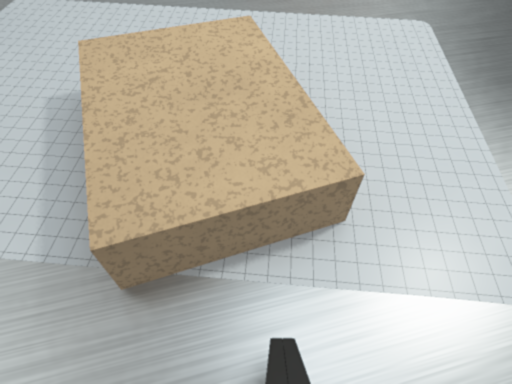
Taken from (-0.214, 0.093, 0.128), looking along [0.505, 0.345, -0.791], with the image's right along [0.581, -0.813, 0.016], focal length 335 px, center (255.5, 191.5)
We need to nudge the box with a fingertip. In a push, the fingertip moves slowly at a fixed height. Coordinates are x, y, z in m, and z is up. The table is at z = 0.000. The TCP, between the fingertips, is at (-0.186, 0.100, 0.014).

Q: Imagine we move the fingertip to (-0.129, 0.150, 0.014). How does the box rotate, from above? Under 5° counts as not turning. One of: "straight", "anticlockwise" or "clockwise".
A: anticlockwise
